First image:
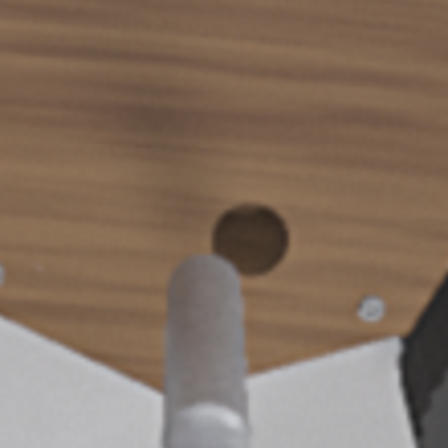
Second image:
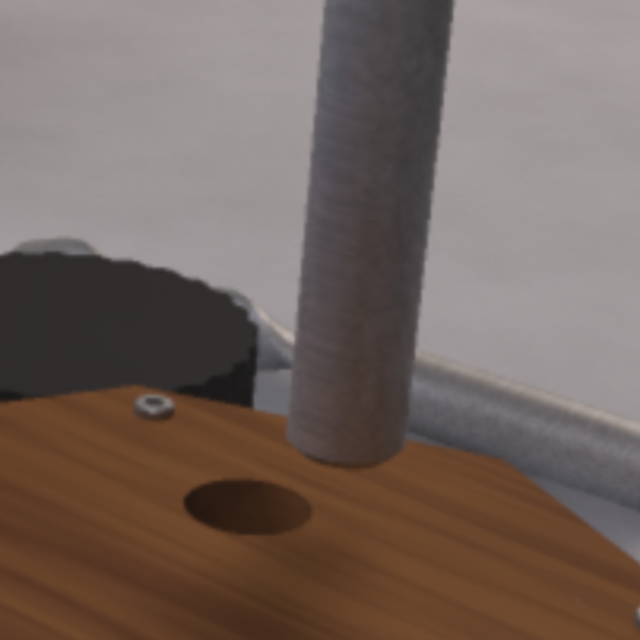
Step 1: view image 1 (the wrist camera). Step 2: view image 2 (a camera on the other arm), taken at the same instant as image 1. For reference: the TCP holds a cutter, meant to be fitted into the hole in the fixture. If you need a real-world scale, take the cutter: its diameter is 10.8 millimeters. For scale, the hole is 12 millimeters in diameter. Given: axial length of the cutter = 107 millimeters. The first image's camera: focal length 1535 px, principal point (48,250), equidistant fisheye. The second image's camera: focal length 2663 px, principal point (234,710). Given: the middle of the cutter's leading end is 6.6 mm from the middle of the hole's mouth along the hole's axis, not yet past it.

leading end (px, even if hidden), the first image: (203,285)
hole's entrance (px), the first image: (250,240)
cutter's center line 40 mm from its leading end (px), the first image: (205,416)
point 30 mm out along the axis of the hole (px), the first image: (257,327)
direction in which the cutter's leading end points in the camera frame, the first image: [0.09, -0.38, 0.92]
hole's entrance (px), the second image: (247,506)
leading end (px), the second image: (344,448)
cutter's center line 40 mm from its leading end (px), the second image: (388,10)
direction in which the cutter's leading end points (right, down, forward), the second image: [-0.07, 0.86, 0.50]
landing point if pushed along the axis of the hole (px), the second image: (337,514)
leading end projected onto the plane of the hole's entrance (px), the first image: (203,267)
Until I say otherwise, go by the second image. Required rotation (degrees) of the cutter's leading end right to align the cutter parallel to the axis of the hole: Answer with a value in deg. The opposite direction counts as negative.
0
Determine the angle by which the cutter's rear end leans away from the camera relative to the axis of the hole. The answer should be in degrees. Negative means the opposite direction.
0
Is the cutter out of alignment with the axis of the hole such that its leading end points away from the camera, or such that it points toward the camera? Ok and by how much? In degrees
0 degrees
